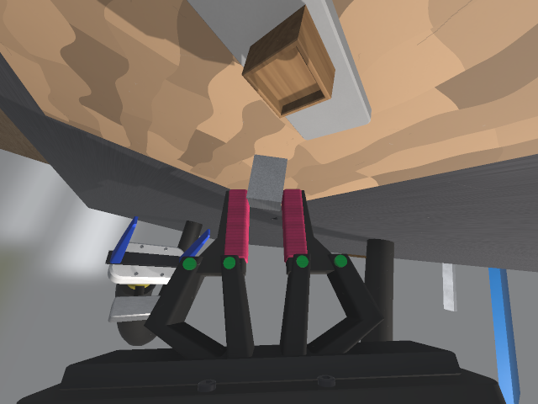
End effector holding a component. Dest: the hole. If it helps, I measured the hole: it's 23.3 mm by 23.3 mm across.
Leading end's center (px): (270, 164)
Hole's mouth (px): (286, 87)
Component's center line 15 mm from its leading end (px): (266, 192)
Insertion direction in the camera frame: [0.20, -0.94, 0.27]
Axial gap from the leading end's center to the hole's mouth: 23.5 mm
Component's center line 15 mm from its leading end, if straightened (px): (264, 191)
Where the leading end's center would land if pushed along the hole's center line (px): (279, 126)

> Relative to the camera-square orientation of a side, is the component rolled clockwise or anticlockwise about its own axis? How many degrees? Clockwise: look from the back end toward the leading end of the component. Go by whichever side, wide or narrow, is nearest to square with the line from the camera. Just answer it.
4° anticlockwise

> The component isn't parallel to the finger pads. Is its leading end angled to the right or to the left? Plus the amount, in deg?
9° right

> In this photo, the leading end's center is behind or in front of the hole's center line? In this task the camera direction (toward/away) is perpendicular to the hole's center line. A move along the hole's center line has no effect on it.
Behind

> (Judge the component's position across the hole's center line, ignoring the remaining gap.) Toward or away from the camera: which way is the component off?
Away from the camera
